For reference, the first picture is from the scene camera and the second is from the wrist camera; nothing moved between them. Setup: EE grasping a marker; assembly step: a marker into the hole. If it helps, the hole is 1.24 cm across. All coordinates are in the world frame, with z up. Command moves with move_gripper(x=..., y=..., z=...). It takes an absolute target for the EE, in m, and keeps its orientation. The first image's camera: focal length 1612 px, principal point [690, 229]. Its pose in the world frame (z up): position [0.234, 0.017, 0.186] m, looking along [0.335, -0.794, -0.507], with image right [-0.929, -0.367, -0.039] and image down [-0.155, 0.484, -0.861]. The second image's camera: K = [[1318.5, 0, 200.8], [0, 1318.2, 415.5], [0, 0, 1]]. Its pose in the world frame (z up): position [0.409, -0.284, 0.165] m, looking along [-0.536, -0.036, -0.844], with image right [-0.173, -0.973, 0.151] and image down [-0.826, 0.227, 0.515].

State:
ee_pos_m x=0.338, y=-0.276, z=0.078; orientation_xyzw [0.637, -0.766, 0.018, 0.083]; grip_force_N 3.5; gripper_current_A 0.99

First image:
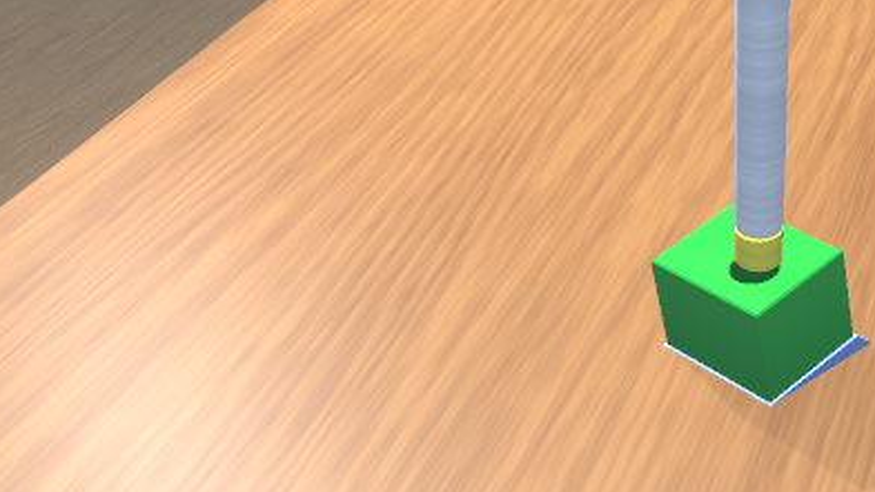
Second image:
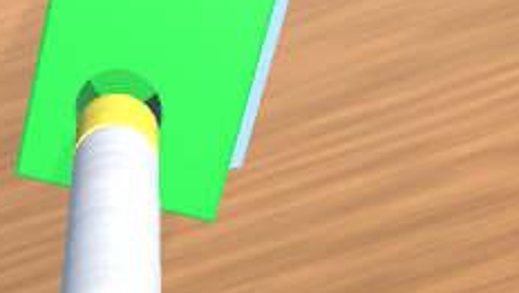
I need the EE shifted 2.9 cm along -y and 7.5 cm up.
move_gripper(x=0.338, y=-0.305, z=0.153)
